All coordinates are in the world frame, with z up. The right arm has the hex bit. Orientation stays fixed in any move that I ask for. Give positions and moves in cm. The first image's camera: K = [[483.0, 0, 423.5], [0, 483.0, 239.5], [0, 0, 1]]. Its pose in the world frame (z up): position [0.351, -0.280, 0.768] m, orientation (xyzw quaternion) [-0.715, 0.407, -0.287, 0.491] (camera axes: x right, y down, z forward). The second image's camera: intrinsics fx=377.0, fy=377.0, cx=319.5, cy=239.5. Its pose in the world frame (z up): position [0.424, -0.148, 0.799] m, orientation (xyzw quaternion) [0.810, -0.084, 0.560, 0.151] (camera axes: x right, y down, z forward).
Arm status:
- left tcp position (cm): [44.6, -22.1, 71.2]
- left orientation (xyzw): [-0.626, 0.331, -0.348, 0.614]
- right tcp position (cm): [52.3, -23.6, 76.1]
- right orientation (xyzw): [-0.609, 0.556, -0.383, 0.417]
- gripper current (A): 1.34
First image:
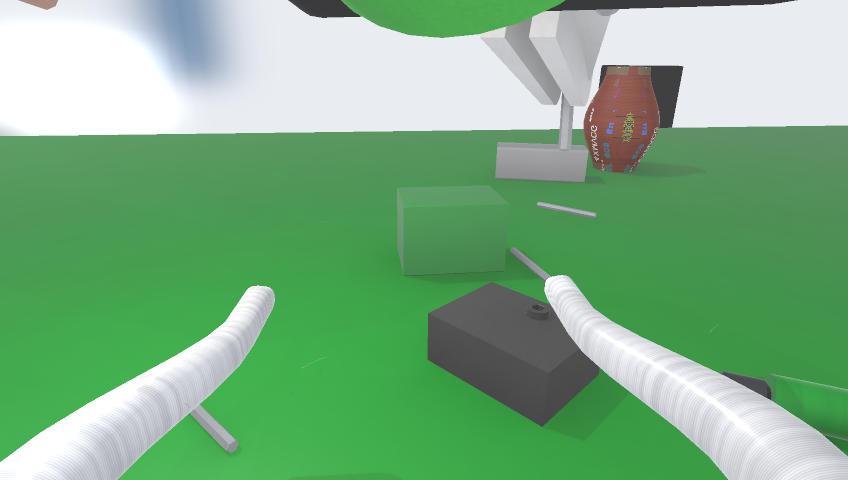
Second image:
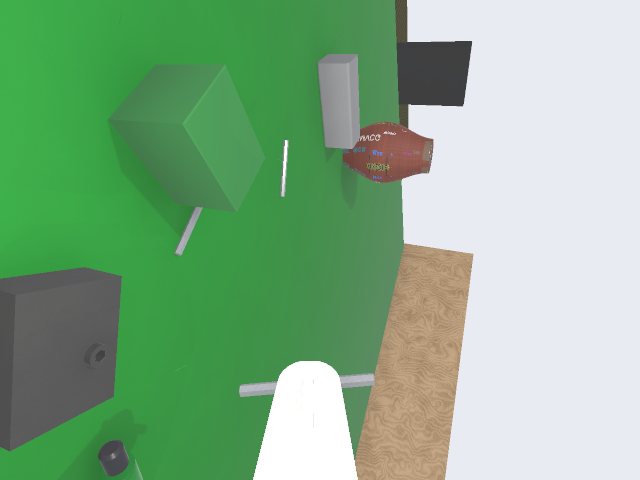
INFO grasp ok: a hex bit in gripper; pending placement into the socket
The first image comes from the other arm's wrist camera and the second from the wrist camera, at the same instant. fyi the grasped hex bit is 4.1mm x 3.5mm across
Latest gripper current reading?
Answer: 1.34 A
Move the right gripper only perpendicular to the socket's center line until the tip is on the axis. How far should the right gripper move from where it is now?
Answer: [-0.6, 0.1, 0.0]
